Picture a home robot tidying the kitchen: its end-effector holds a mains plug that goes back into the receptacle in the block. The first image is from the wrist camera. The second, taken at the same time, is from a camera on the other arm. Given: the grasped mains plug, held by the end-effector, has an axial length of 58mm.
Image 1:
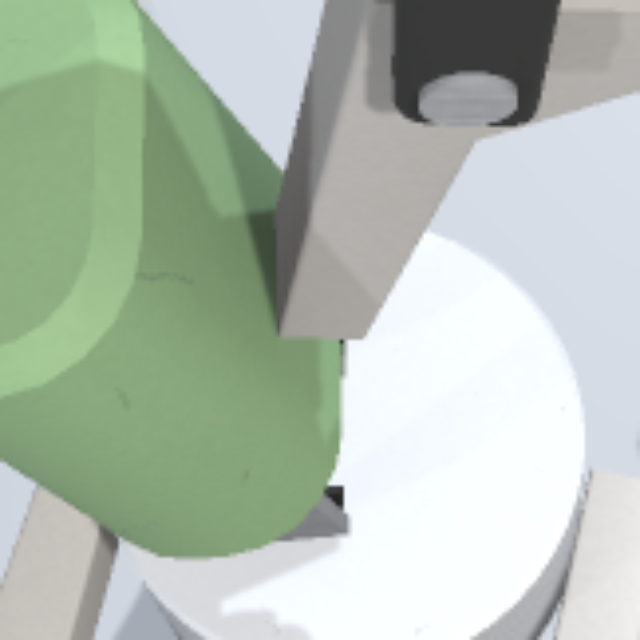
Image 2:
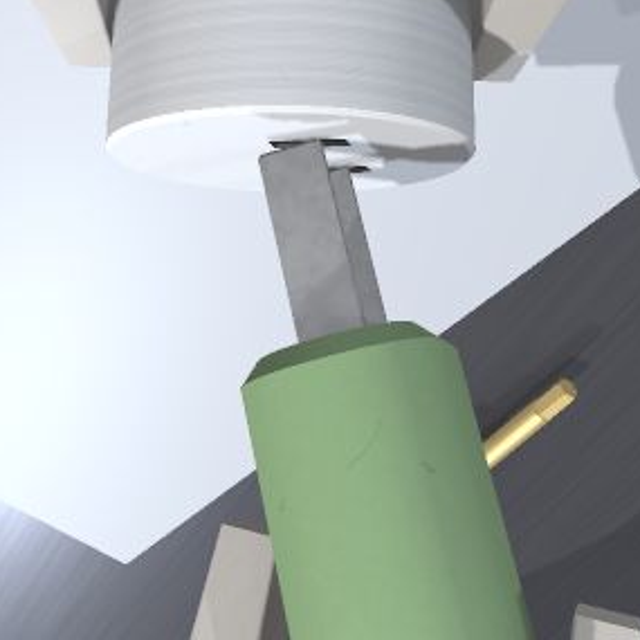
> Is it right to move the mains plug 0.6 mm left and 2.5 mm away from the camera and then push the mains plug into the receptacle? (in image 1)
Not yet. Swing the mains plug's rear end 14 degrees right and 4 degrees towards the camera, pivoting on its tip. Then make that move, and guide it straight in.
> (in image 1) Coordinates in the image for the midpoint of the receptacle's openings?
(294, 427)
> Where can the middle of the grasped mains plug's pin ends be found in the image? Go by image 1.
(310, 451)
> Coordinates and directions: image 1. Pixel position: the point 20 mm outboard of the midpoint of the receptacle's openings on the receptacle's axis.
(267, 337)
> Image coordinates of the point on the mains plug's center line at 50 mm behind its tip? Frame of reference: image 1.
(32, 206)
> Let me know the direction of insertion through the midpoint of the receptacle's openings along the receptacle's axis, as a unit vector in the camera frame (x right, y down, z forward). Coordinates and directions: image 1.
[0.17, 0.39, 0.90]
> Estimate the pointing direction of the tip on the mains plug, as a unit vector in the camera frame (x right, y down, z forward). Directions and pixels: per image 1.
[0.41, 0.37, 0.84]
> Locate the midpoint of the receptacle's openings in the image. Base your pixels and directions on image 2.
(322, 157)
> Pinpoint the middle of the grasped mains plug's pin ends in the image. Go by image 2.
(305, 161)
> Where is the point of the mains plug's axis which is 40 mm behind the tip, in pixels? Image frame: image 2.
(404, 582)
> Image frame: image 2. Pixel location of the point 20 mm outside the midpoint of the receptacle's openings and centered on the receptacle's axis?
(320, 357)
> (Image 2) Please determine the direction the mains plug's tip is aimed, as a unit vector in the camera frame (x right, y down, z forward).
[-0.22, -0.89, 0.39]
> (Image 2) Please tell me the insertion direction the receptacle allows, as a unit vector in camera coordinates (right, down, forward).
[0.01, -0.94, 0.34]
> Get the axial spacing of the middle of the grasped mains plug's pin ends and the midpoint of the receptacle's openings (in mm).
0.8 mm
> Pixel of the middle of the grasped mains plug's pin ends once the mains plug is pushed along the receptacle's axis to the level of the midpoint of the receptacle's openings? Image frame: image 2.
(305, 153)
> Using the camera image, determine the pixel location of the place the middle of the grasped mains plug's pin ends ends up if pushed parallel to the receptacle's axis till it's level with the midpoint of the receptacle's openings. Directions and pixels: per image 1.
(311, 454)
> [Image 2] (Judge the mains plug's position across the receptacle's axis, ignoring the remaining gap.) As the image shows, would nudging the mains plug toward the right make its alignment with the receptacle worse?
No
